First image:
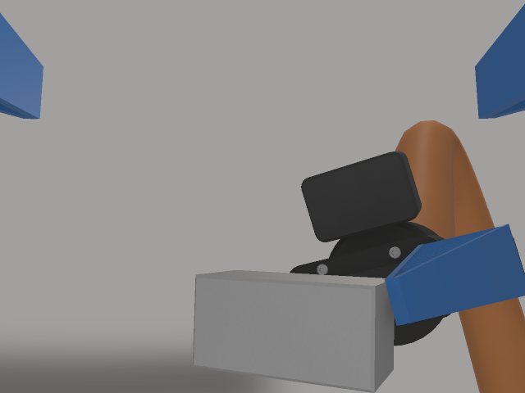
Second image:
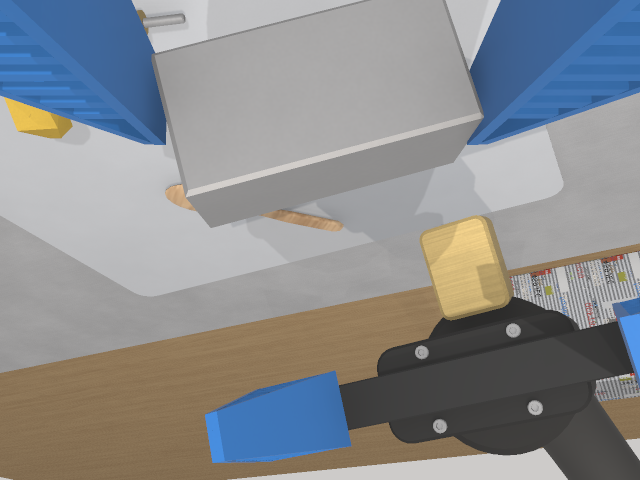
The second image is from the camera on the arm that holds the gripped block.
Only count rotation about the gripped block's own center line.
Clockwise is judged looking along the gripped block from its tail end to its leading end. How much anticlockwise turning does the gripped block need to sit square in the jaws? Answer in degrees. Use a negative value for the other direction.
-15
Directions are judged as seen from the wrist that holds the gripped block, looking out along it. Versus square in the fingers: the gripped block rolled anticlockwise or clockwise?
anticlockwise
